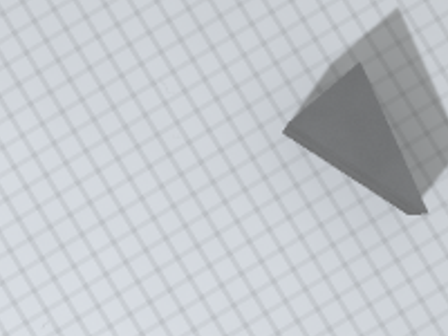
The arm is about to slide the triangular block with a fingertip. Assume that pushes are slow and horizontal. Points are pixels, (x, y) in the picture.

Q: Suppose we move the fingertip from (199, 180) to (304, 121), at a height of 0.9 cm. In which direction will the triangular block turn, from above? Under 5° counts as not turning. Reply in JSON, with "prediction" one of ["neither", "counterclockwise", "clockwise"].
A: {"prediction": "clockwise"}
